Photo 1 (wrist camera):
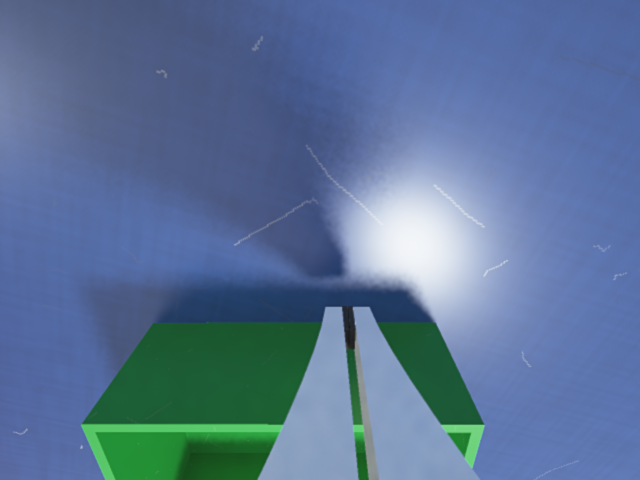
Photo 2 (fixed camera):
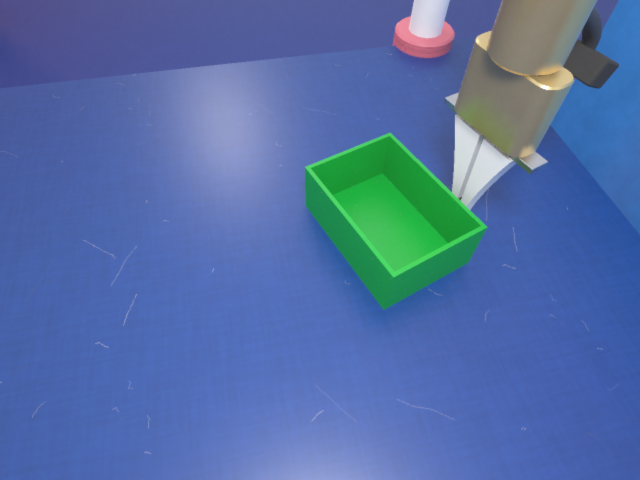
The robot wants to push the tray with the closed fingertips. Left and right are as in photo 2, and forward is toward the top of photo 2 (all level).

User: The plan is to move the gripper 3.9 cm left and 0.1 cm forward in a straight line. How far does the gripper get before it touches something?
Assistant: About 1.8 cm
